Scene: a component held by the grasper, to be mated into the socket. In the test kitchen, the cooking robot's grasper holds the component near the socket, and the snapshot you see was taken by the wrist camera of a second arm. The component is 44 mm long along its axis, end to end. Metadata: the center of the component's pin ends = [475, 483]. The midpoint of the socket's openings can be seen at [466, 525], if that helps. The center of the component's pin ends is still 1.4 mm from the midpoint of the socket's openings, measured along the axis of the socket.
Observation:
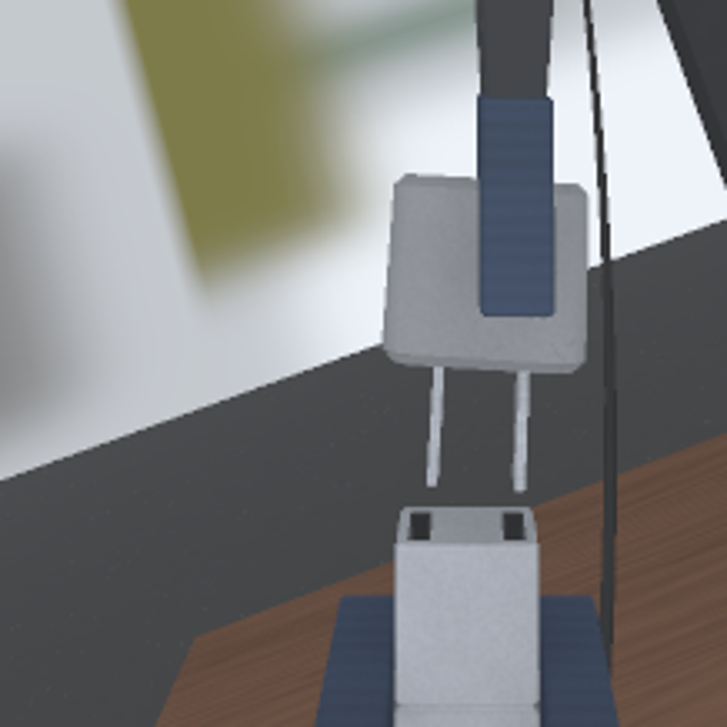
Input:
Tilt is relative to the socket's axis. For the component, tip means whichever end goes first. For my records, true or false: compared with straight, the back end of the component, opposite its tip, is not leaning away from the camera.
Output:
False
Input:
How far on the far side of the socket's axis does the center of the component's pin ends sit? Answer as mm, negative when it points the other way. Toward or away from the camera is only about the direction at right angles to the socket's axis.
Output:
9
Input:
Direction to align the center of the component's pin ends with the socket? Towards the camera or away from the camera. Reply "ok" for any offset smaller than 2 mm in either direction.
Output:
towards
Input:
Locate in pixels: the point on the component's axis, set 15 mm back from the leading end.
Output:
[480, 373]
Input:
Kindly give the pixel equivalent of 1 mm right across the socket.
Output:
7.3
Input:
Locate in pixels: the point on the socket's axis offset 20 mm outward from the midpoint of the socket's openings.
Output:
[466, 371]
